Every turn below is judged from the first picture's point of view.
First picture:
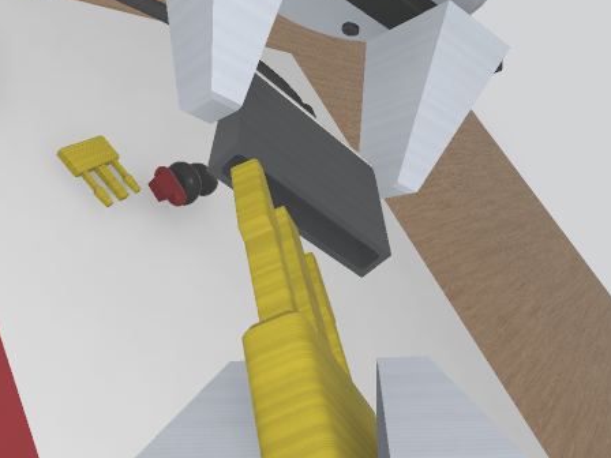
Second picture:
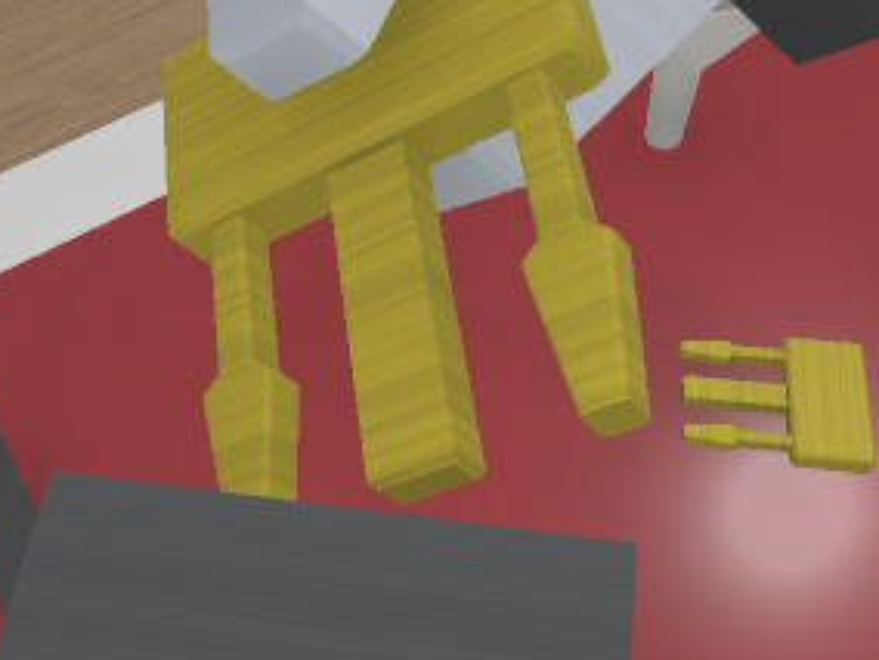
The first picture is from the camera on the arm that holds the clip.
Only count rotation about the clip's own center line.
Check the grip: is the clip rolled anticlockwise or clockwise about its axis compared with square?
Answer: anticlockwise
